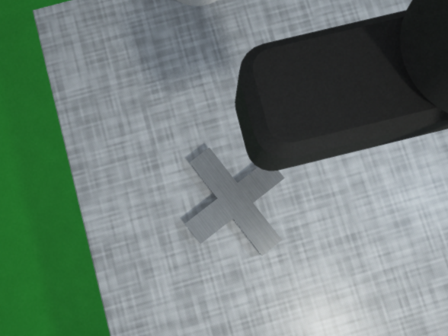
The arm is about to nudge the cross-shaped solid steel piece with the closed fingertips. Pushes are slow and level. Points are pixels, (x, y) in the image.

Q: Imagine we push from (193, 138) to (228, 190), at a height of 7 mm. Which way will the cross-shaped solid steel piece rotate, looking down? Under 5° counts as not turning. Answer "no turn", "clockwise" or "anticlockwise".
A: no turn

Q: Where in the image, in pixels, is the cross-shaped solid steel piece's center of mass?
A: (235, 200)

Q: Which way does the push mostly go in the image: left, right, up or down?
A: down
